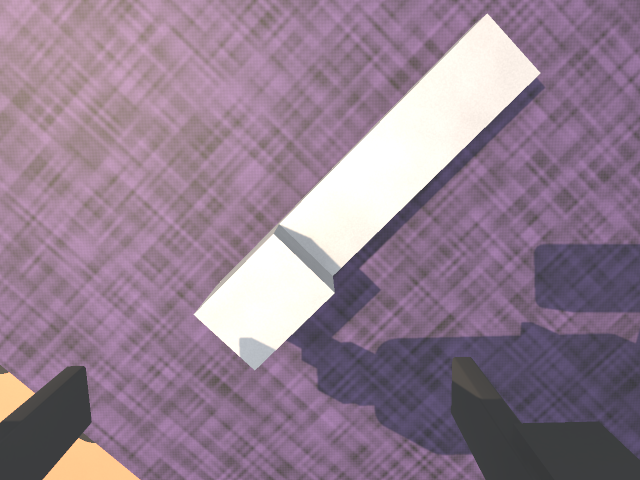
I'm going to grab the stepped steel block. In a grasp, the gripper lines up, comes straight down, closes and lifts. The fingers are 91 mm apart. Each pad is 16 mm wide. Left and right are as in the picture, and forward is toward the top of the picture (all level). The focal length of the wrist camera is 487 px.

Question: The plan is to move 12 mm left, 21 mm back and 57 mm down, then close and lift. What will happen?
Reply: The fingers miss it, and close on air.

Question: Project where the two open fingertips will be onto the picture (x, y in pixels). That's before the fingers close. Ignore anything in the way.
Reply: [132, 371] and [374, 365]

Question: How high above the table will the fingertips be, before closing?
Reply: 50 mm
